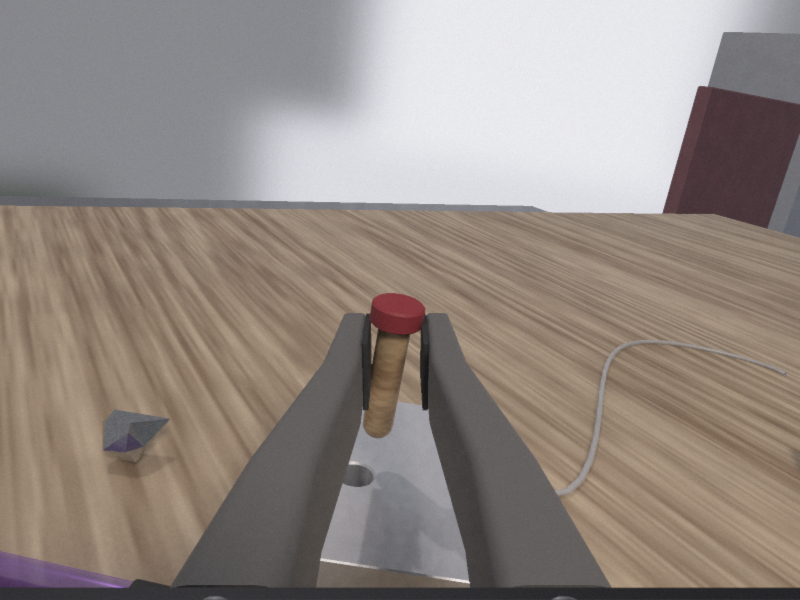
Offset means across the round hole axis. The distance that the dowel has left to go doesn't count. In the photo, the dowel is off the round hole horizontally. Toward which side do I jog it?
The left side
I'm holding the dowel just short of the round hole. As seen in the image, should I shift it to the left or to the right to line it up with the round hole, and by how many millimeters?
To the left, 3.9 mm
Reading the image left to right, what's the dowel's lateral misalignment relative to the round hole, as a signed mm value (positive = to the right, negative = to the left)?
+3.9 mm
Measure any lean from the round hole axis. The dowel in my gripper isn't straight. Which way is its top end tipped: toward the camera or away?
Toward the camera.
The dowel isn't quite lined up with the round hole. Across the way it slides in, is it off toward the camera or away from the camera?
away
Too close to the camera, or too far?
Too far.
